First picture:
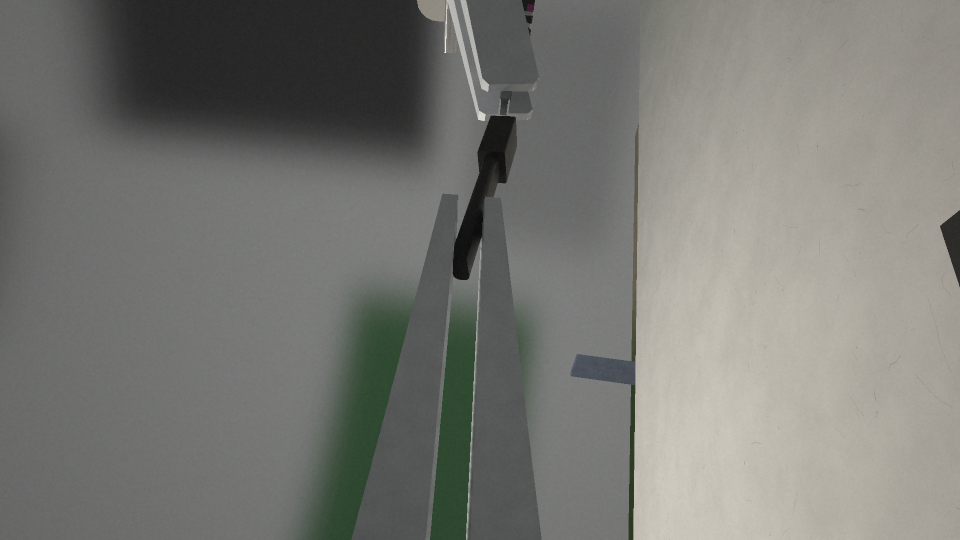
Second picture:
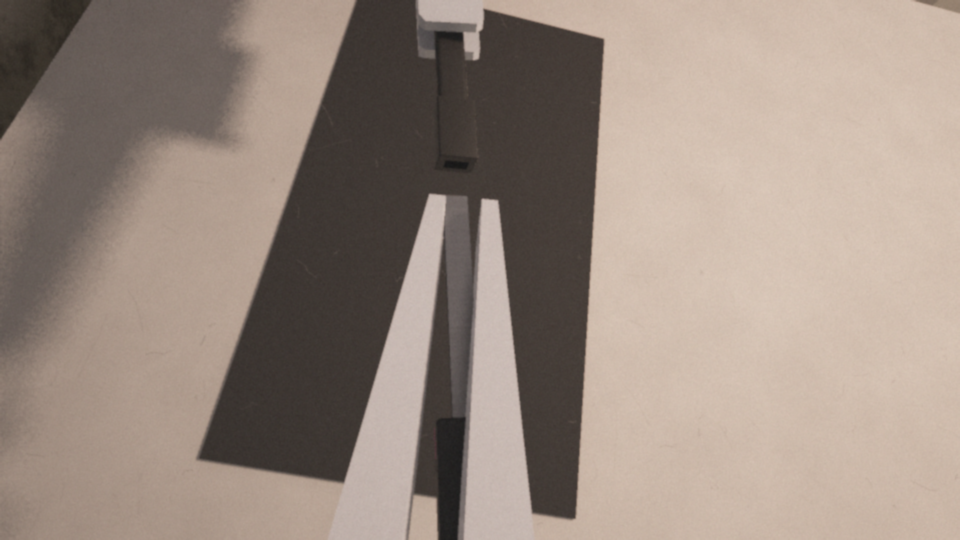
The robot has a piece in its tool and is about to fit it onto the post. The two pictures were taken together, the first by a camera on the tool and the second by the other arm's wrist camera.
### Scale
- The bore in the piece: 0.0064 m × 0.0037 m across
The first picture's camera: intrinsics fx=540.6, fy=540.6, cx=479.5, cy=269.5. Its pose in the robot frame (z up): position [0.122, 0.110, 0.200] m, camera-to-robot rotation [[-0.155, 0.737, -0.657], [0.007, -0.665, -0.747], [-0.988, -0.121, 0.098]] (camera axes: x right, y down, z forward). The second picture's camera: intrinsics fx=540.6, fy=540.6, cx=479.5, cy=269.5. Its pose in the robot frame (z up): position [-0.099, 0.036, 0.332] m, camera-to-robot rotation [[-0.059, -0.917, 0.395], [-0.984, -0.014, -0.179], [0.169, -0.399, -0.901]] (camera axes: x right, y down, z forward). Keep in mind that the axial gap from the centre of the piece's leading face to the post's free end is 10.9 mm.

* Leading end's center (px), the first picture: [504, 131]
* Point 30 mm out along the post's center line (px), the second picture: [449, 105]
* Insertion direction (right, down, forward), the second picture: [0.06, 0.90, -0.43]
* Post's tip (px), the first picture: [503, 107]
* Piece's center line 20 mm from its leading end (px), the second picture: [452, 102]
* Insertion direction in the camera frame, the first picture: [0.12, -0.74, 0.66]
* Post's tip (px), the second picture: [454, 197]
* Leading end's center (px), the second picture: [456, 164]
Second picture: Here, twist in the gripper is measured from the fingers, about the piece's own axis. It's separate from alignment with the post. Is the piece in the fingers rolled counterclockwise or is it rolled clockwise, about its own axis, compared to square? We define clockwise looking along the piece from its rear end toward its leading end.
Counterclockwise
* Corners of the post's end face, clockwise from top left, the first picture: [501, 100], [508, 101], [506, 115], [499, 114]
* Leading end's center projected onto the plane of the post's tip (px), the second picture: [458, 200]
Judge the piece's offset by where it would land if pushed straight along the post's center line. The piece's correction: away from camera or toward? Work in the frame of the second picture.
Toward the camera.
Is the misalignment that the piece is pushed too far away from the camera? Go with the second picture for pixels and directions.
Yes
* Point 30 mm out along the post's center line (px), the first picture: [493, 167]
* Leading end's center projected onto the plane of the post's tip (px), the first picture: [507, 111]
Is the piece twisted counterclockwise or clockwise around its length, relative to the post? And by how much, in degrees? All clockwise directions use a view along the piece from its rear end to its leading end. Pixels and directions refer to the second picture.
9 degrees counterclockwise
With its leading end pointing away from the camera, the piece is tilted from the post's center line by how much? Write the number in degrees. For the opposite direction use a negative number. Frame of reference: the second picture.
5
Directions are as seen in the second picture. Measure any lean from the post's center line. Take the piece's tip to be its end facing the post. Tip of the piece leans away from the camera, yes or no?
Yes
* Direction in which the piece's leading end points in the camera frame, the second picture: [0.06, 0.94, -0.34]
